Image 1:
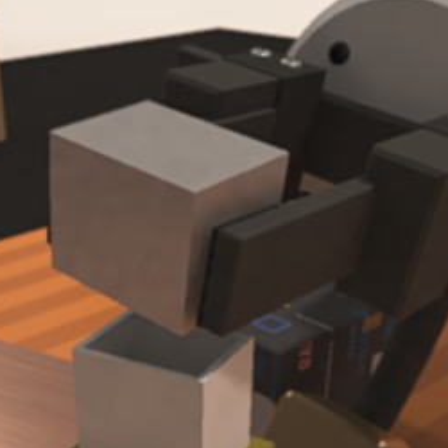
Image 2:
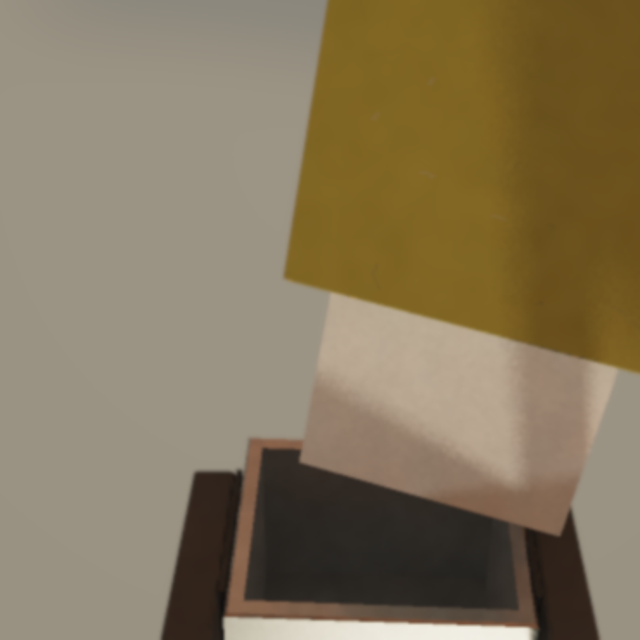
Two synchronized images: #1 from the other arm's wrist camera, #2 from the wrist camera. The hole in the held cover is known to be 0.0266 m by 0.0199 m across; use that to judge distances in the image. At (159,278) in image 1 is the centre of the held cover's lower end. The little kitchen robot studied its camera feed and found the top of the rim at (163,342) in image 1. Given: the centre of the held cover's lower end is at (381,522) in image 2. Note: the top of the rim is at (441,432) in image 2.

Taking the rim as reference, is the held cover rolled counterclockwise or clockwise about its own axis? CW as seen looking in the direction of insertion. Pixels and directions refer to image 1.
clockwise

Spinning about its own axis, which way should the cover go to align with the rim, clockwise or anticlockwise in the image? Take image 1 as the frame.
It should go anticlockwise.

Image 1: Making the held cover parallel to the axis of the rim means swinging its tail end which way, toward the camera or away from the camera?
away

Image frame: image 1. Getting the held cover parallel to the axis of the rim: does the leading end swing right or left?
right

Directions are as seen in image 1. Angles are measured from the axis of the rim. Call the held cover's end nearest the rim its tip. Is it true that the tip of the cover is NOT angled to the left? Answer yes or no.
no

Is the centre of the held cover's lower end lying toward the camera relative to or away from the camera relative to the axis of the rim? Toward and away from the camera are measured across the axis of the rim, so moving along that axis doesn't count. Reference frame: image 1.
away
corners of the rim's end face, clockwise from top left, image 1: (71,348), (129,308), (253,336), (203,382)
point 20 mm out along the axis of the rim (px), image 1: (161,231)
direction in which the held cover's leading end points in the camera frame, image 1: [-0.06, 0.77, 0.63]
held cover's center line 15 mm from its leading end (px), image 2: (376,616)
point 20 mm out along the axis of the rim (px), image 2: (406,565)
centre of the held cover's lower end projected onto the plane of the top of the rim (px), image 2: (396,458)
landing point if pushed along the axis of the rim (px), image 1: (159,326)
